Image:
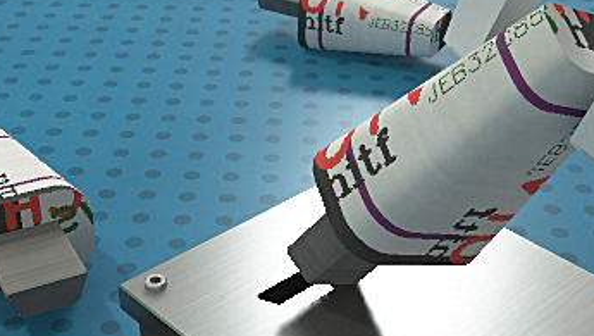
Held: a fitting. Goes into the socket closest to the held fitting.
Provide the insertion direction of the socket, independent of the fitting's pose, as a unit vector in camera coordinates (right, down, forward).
[-0.02, 0.82, 0.57]
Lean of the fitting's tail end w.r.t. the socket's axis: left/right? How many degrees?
Right, 33°
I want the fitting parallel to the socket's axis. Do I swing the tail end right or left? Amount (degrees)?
Left, 33°
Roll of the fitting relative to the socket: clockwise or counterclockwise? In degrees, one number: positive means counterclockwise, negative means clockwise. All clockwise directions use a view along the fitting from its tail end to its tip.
-18
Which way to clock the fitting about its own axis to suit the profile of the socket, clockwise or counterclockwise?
Counterclockwise
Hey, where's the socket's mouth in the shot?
(306, 285)
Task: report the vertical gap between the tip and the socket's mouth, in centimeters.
0.4 cm
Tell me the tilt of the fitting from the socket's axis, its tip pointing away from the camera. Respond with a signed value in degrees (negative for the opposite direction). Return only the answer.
16
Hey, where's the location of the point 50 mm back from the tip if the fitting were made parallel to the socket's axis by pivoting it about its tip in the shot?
(339, 37)
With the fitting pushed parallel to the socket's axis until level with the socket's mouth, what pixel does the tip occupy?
(325, 282)
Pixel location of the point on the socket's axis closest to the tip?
(306, 270)
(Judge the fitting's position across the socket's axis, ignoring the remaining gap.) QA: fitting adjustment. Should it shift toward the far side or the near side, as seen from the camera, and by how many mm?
Near side, 1 mm
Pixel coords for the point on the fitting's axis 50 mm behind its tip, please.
(496, 124)
